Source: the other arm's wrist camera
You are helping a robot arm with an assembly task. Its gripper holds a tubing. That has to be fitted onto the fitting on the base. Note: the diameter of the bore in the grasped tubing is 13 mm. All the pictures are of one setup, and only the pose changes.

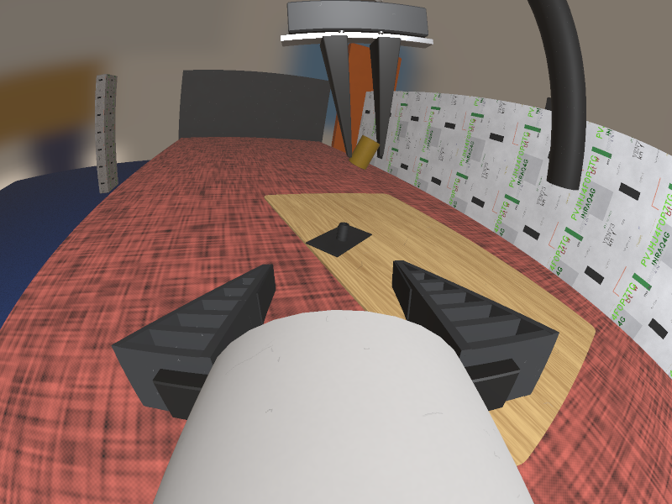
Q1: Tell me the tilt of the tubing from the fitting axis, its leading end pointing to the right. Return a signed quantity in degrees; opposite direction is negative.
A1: -18
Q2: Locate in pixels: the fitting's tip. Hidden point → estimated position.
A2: [344, 223]
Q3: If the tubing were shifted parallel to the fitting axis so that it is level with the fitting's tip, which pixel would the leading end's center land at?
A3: [345, 225]

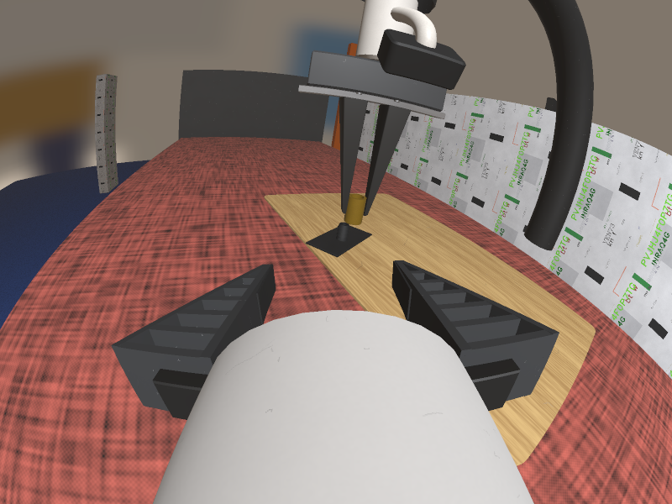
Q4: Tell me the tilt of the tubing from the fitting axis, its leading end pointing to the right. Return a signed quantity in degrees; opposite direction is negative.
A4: 0
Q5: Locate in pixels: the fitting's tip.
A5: [344, 223]
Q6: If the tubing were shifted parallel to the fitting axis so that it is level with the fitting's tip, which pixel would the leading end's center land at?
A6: [352, 224]

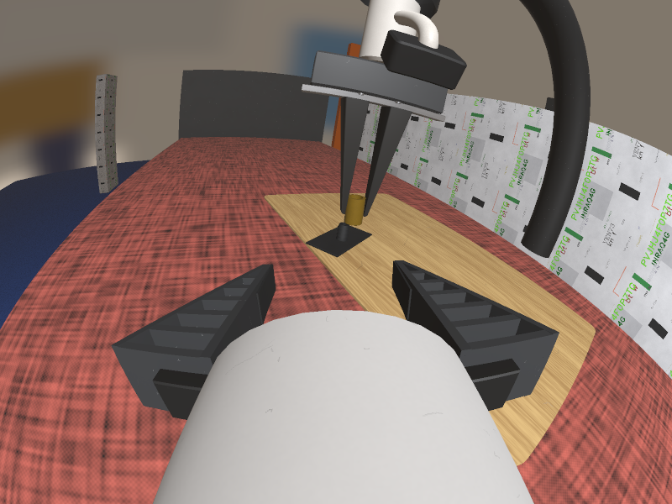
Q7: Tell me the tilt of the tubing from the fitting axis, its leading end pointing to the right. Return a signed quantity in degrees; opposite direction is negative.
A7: 3
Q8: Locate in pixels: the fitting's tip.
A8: [344, 223]
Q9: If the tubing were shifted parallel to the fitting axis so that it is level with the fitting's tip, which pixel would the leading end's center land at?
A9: [352, 224]

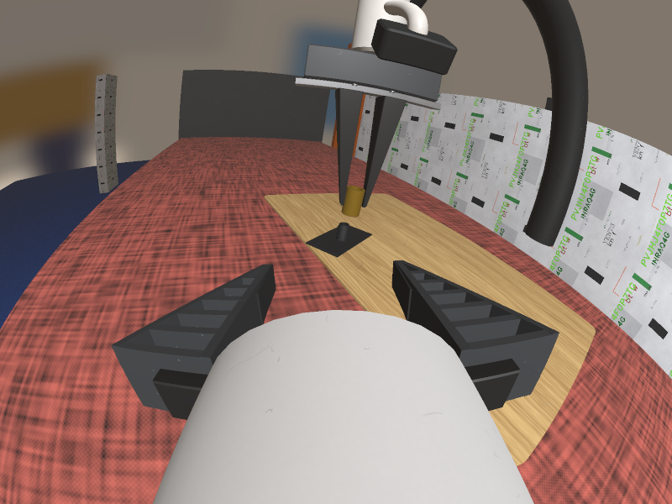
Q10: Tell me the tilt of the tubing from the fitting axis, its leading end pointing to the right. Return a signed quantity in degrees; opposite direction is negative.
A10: -2
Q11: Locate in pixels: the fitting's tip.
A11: [344, 223]
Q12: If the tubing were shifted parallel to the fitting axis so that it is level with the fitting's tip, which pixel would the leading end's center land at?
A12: [348, 223]

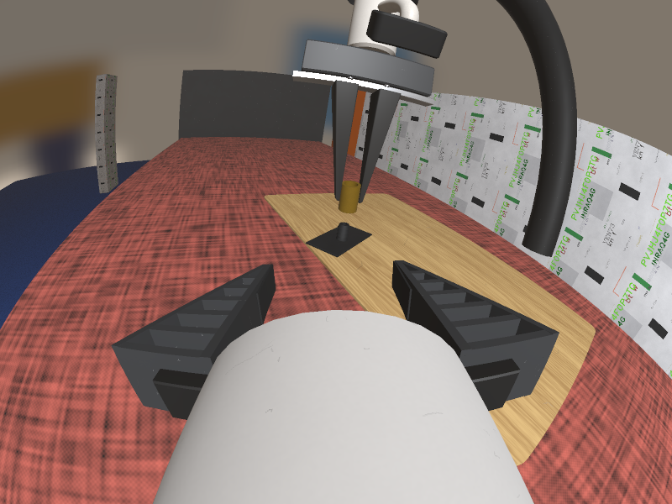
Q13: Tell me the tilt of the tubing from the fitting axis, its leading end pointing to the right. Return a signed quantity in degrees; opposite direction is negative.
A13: 2
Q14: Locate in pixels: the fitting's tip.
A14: [344, 223]
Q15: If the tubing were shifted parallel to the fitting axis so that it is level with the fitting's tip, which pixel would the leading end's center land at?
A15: [344, 224]

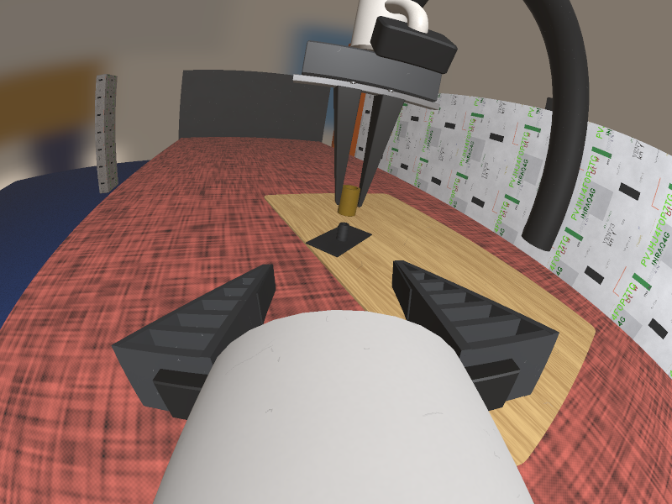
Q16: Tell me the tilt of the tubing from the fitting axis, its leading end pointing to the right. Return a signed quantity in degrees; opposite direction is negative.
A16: 0
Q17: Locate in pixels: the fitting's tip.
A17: [344, 223]
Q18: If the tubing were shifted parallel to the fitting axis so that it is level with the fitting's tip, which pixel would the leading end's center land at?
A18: [344, 223]

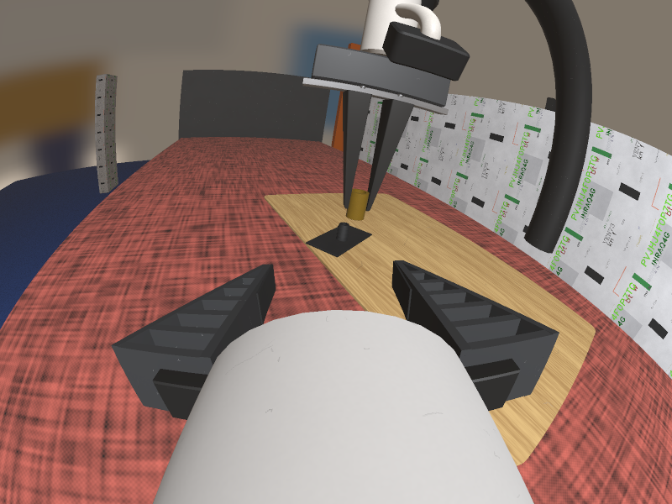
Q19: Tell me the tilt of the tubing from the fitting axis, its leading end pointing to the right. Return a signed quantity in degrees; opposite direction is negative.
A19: 0
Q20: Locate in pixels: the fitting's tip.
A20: [344, 223]
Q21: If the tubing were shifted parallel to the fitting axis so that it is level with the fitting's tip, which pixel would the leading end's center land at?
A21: [353, 225]

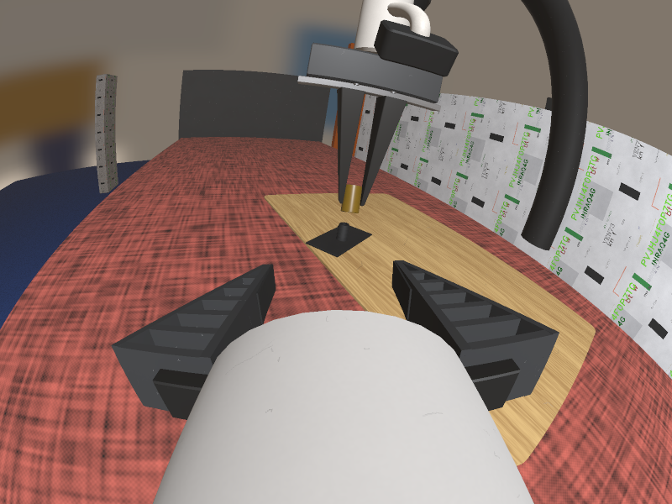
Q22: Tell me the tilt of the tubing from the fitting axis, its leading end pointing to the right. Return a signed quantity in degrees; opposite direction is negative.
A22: 3
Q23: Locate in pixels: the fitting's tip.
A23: [344, 223]
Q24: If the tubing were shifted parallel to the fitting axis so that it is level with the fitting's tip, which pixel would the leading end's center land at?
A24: [347, 223]
